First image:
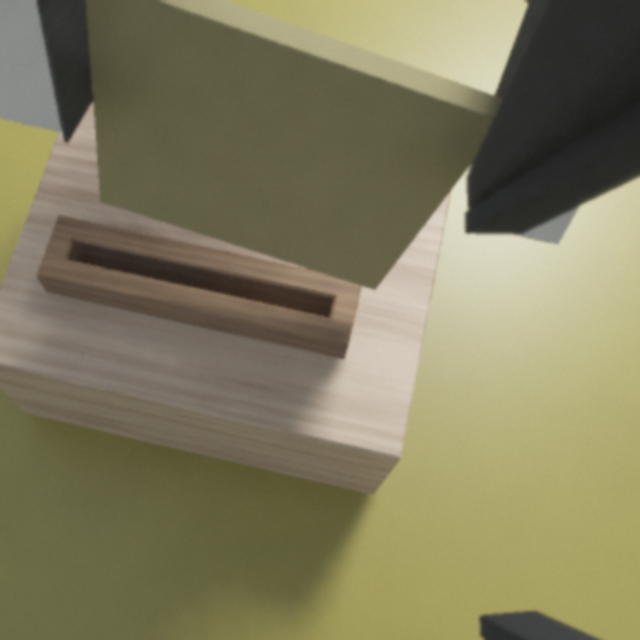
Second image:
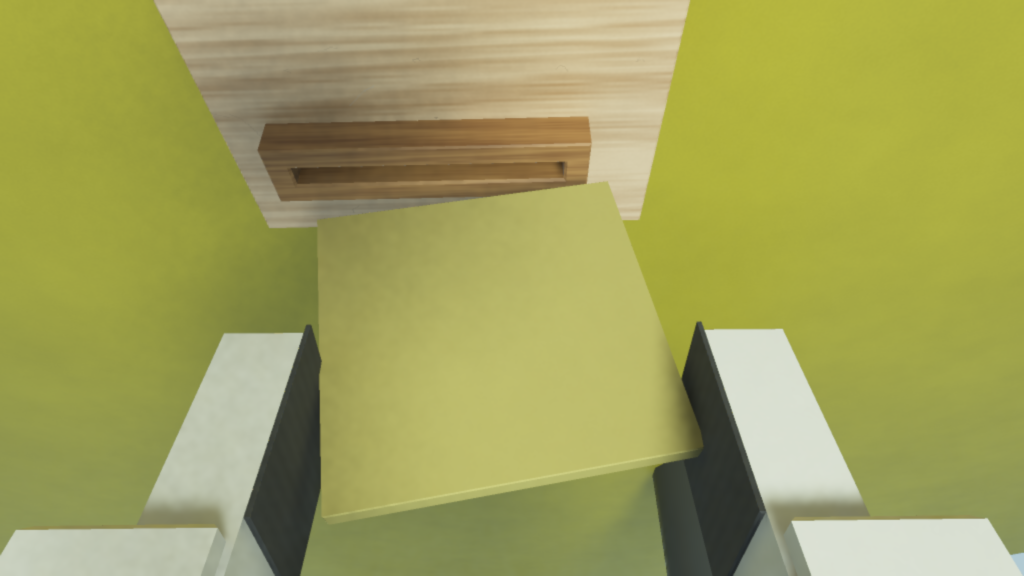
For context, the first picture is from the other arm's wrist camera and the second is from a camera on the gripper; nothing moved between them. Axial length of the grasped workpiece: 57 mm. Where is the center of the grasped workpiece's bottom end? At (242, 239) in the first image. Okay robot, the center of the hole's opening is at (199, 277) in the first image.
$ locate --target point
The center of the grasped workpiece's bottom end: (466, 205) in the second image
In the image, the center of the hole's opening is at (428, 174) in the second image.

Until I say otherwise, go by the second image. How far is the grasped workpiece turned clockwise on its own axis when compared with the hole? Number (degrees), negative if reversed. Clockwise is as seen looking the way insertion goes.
1
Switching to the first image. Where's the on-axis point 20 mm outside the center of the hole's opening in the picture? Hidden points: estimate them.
(192, 229)
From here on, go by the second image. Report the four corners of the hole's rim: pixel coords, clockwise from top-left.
(290, 169), (564, 163), (563, 179), (296, 185)
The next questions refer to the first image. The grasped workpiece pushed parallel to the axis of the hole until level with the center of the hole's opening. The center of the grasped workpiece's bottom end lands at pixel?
(243, 269)
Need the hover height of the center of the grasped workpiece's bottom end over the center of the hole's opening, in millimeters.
12.9 mm
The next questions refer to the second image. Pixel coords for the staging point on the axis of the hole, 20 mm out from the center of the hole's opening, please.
(423, 247)
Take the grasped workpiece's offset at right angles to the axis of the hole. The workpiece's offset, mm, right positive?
8.1 mm
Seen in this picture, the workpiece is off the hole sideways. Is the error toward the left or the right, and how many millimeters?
Toward the right, 8.1 mm
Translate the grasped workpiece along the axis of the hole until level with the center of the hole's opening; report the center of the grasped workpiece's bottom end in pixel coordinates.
(467, 159)
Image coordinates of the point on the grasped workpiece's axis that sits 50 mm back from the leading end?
(512, 444)
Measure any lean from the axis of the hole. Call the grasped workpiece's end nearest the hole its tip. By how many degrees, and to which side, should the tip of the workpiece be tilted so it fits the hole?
9° to the right
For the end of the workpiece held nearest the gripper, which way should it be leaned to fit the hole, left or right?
left
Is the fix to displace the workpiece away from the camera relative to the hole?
Yes
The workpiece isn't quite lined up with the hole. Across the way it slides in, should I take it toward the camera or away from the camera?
away
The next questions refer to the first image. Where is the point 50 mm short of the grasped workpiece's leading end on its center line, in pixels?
(293, 72)
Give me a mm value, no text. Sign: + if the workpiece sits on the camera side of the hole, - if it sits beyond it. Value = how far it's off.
-1.0
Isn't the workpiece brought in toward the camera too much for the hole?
No
